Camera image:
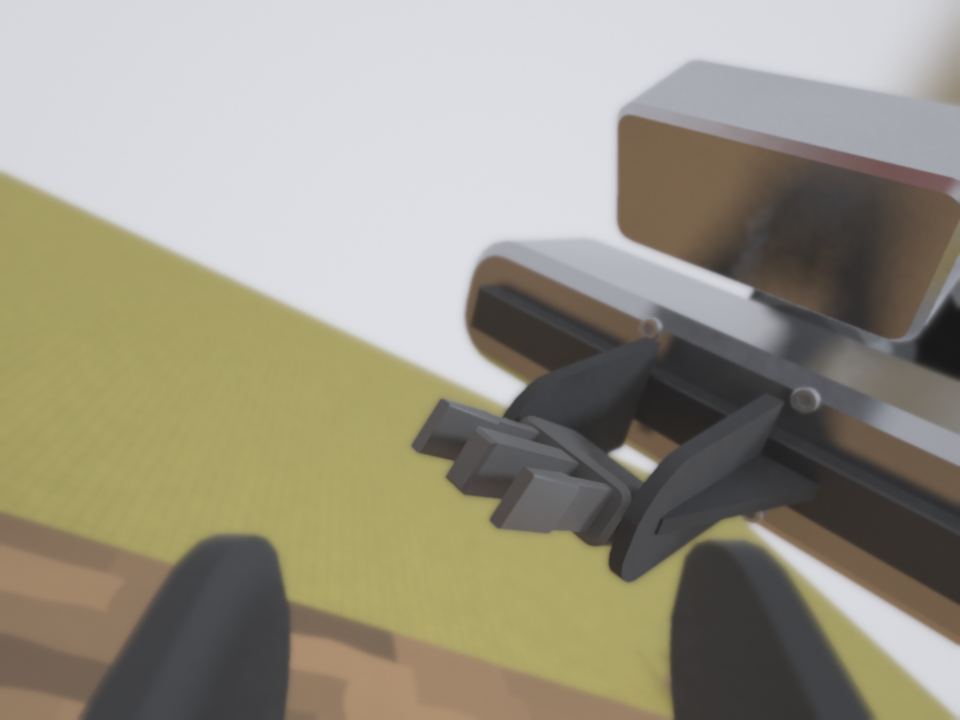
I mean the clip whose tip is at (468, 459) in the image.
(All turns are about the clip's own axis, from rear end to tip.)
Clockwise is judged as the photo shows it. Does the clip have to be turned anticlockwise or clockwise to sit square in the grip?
anticlockwise
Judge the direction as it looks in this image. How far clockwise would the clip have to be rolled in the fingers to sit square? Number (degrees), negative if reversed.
-4
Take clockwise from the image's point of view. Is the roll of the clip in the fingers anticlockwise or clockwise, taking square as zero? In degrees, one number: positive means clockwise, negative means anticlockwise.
4
